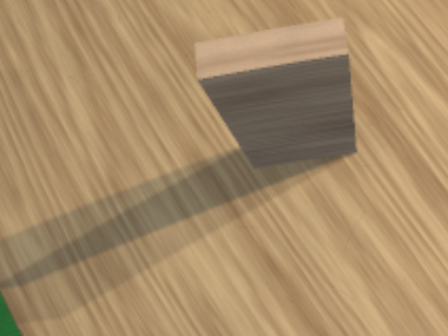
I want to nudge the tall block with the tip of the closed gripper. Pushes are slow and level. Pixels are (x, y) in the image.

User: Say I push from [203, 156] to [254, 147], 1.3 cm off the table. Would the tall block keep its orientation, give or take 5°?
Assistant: Yes.
